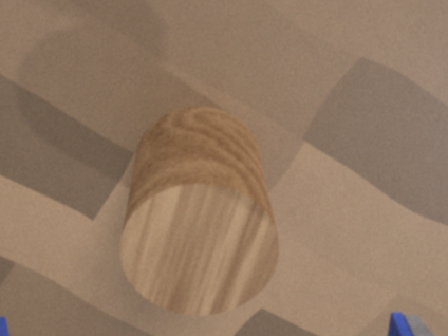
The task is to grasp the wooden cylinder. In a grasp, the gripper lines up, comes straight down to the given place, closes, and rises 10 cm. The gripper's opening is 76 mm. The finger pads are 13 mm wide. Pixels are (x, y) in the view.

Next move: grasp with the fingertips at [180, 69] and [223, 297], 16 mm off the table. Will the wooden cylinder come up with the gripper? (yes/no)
yes
